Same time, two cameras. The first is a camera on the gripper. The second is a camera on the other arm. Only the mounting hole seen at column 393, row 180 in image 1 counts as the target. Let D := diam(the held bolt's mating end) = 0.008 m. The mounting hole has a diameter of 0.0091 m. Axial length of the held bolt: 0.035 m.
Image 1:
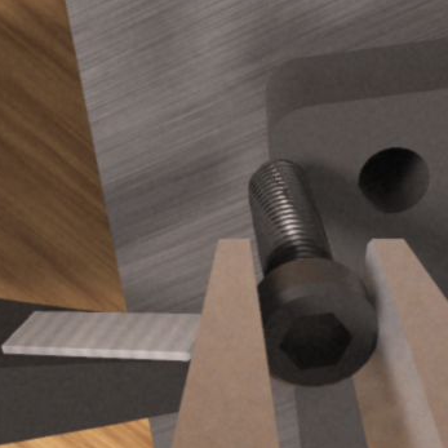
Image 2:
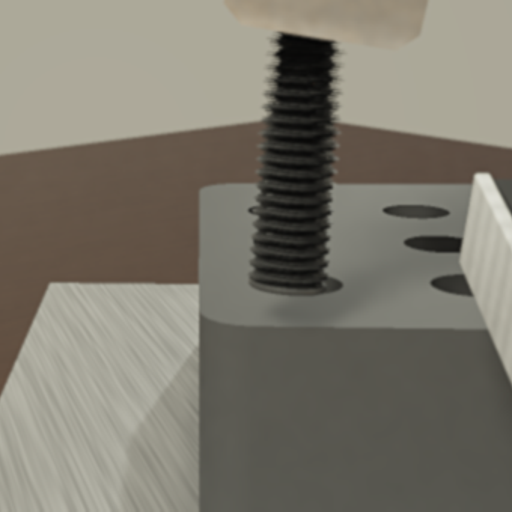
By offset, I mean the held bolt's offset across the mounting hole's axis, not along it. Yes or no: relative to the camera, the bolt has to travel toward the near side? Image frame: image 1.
No
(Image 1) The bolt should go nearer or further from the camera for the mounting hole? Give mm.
Further, 4.5 mm.
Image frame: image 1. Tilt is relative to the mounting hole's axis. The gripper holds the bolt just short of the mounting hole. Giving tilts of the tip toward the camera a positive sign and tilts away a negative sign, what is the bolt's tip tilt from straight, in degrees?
+4°
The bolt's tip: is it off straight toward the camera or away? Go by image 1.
Toward, by 4°.
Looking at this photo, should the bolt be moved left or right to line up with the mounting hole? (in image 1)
It should be moved right.
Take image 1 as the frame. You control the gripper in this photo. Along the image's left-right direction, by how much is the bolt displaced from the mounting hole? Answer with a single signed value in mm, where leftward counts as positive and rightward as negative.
+14.3 mm
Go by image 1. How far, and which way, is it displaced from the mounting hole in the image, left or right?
14.3 mm left
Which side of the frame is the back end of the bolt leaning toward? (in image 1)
Right
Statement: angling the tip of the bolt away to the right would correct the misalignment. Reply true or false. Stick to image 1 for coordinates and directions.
true
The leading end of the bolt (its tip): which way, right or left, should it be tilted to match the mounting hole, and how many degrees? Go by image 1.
Right, 3°
